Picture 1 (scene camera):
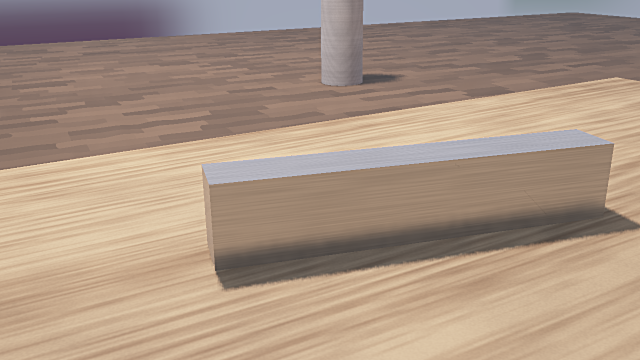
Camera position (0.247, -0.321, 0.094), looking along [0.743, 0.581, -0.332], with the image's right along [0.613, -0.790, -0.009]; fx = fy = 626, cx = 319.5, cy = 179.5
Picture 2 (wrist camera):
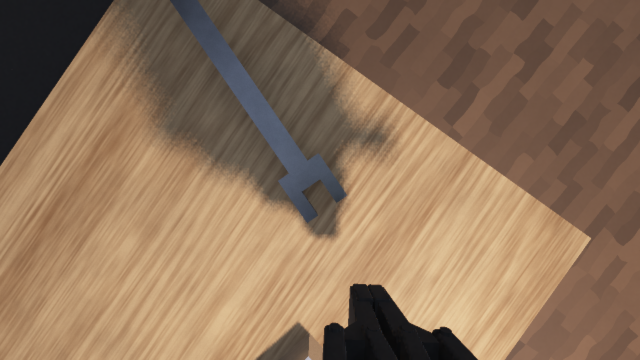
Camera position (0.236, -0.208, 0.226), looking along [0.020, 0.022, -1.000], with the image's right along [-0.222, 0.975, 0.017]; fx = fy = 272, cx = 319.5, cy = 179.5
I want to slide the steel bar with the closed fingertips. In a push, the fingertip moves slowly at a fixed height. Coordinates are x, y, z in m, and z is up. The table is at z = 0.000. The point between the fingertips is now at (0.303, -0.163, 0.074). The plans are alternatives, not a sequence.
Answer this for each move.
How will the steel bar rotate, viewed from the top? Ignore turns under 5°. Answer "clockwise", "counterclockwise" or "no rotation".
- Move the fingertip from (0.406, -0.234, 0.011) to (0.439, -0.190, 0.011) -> clockwise
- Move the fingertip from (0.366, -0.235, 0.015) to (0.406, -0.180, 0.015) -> clockwise
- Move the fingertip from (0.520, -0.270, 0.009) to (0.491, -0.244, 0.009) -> no rotation
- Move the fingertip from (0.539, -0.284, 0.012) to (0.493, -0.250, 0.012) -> no rotation
